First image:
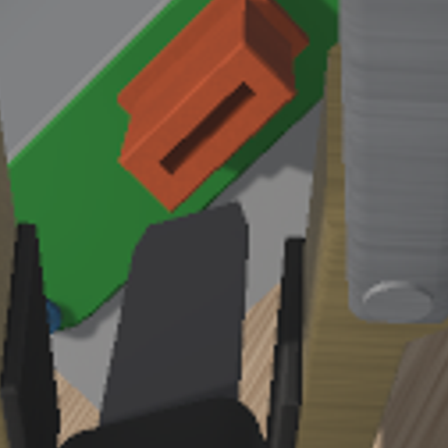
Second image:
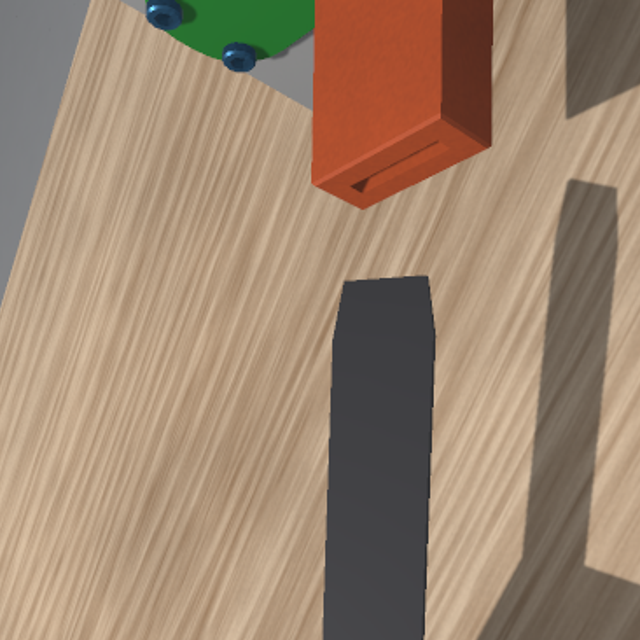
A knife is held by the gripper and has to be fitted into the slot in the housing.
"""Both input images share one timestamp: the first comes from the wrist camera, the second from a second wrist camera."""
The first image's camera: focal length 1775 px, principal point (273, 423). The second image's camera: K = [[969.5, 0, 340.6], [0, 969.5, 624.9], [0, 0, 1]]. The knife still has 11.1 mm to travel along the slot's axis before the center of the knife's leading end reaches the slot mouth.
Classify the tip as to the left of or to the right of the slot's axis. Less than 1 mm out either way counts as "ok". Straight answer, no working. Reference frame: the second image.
left
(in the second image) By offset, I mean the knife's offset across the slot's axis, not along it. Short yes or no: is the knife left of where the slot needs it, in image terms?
Yes
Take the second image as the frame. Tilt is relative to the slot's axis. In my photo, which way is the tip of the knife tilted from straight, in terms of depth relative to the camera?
Toward the camera
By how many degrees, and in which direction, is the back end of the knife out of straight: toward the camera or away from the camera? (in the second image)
6°, away from the camera
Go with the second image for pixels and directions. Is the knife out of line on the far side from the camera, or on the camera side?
On the far side from the camera, 9 mm.
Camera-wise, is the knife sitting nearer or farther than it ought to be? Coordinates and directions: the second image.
farther
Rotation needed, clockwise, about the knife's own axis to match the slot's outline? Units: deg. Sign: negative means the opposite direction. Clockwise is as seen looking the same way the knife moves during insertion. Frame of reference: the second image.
-27
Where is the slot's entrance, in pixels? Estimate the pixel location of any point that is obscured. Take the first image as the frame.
(207, 129)
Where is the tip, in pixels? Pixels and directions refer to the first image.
(194, 215)
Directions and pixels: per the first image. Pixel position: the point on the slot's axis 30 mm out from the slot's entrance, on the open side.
(201, 188)
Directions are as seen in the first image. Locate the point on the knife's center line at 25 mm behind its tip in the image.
(183, 297)
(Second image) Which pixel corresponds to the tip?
(385, 278)
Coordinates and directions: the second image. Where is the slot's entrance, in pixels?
(398, 168)
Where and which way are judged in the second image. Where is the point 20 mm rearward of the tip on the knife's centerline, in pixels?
(380, 424)
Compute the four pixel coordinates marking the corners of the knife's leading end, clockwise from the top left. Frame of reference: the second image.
(343, 281), (427, 274), (428, 276), (345, 282)
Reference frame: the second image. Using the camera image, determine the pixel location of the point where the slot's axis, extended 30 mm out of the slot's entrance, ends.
(395, 394)
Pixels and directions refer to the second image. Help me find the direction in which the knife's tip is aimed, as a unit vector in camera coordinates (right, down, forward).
[0.03, -1.00, -0.04]
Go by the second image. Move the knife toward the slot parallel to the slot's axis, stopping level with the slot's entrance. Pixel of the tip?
(386, 201)
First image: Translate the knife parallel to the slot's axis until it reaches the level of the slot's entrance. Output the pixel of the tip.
(196, 192)
